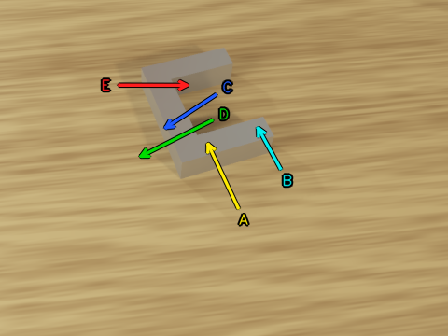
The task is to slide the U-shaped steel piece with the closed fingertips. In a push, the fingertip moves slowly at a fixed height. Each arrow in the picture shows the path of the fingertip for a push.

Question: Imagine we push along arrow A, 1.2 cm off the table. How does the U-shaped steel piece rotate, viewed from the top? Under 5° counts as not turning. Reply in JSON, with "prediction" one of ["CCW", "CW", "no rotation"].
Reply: {"prediction": "no rotation"}

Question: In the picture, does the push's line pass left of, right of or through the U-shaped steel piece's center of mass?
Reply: Through it

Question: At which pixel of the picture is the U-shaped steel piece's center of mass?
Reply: (194, 111)

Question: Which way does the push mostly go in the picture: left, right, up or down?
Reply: up

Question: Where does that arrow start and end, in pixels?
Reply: From (238, 208) to (208, 144)
